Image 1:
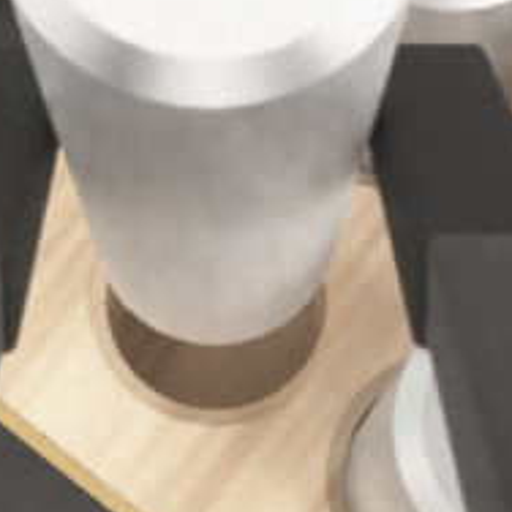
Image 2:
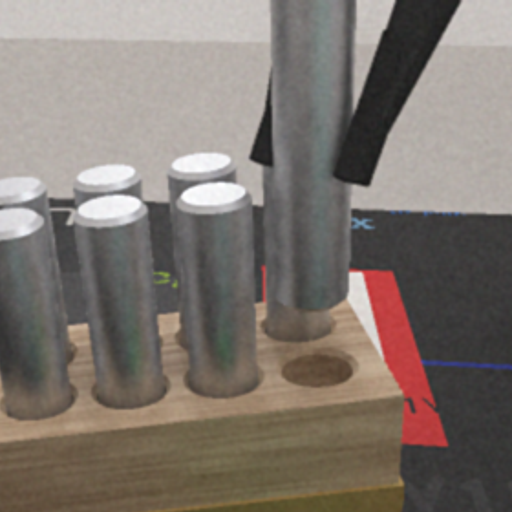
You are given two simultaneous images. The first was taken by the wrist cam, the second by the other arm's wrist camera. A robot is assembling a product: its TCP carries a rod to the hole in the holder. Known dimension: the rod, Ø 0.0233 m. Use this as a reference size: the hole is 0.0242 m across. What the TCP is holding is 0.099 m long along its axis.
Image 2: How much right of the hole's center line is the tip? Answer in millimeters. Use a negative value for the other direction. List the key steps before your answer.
Tip at [312, 299], hole at [316, 366]
Gap along the axis ≈ 26.5 mm
Pushed straight in, it lands at [311, 369]
Its miss has a component of 5.3 px left
Scale that way ≈ 2.98 px/mm
Offset = 5.3 / 2.98 = 1.8 mm
Answer: -1.8

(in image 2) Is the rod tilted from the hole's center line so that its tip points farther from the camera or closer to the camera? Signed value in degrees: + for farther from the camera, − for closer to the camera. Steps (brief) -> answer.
If it were straight, the rod would be seen about 64° from end-on
It's seen about 64° from end-on
Its rear end leans 64 - 64 = 0°
Answer: 0
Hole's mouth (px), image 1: [216, 295]
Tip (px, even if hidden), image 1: [215, 226]
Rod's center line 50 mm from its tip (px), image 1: [213, 104]
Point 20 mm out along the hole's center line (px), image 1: [215, 265]
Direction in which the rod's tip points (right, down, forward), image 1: [0.00, 0.27, 0.96]
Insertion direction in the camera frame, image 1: [0.00, 0.27, 0.96]
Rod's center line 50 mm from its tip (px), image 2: [312, 145]
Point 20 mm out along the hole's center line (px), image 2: [317, 313]
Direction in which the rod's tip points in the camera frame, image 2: [0.12, 0.83, 0.55]
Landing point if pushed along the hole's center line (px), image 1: [216, 270]

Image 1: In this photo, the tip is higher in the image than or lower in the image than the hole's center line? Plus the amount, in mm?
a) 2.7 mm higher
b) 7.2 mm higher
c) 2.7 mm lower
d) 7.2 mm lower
a

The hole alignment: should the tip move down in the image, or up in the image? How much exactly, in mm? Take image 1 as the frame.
Down, 2.7 mm
